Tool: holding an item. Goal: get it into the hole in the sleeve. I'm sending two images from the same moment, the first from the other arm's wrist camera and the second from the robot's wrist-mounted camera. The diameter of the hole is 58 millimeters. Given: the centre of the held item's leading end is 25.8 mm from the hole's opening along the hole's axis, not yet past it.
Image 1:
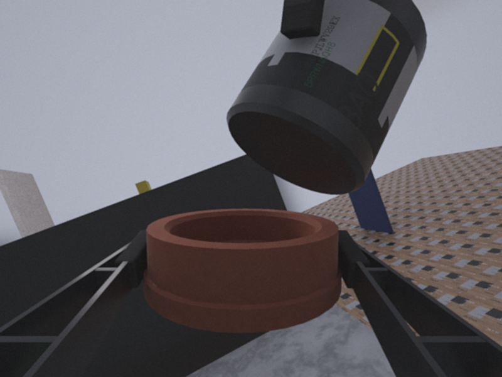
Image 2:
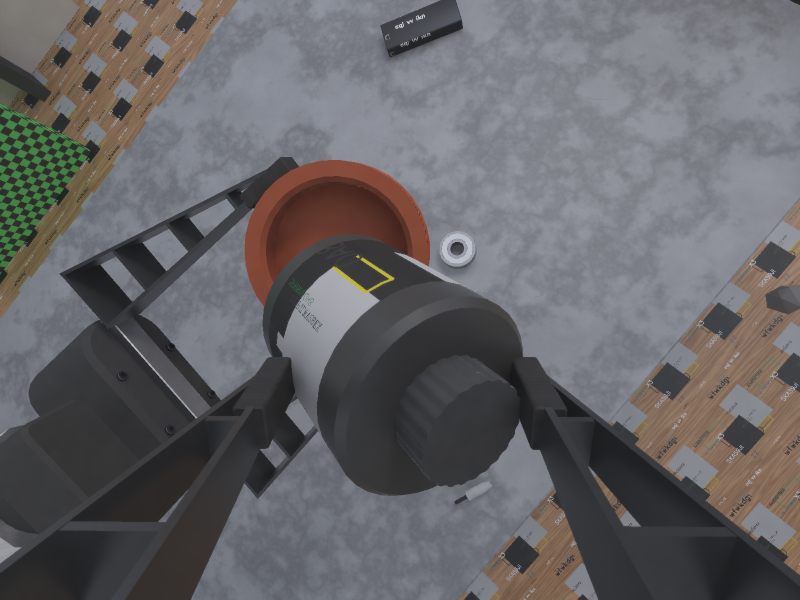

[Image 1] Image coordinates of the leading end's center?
(288, 158)
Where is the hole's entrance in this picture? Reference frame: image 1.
(243, 222)
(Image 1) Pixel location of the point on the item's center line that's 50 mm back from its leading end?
(342, 60)
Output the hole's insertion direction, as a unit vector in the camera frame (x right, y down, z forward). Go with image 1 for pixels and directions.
[0.00, 1.00, 0.08]
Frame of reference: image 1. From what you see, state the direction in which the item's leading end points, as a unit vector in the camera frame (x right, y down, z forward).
[-0.49, 0.84, -0.23]
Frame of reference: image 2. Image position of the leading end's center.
(341, 310)
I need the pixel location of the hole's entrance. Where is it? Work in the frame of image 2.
(335, 255)
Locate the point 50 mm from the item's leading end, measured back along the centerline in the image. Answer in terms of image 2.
(417, 381)
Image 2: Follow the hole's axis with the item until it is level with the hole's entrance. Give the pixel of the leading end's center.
(351, 297)
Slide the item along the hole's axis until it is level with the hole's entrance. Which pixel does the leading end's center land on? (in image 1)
(287, 225)
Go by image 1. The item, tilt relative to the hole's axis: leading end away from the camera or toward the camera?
toward
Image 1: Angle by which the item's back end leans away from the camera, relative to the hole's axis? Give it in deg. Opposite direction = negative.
21
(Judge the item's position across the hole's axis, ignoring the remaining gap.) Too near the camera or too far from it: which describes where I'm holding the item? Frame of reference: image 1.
Too near the camera.
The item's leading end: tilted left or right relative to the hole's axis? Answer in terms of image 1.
left
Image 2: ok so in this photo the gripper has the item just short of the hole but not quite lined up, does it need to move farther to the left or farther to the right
farther to the left
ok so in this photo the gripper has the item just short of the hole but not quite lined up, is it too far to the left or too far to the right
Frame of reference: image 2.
too far to the right
